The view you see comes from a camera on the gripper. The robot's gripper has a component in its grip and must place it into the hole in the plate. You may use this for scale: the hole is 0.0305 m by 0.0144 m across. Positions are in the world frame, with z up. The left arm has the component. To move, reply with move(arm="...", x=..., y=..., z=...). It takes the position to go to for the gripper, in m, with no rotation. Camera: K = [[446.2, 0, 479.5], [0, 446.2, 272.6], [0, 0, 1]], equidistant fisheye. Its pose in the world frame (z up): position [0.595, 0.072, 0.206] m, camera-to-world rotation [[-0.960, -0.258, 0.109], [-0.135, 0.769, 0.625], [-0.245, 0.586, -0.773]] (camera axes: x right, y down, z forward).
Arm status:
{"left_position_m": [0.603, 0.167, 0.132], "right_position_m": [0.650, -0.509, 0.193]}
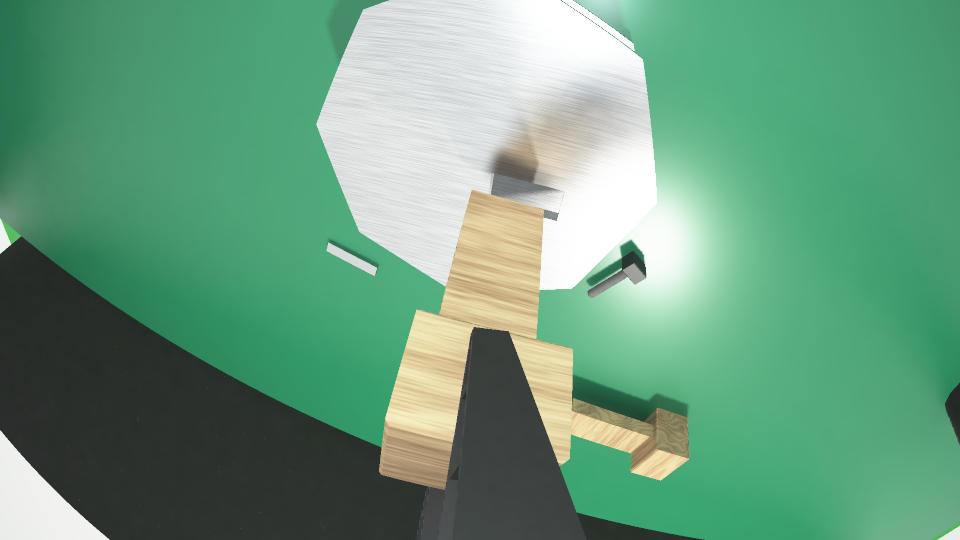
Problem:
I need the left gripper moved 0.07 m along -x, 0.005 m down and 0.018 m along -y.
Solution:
move(arm="left", x=0.533, y=0.149, z=0.127)
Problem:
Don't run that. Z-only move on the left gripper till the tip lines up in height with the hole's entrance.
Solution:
move(arm="left", x=0.603, y=0.167, z=0.115)
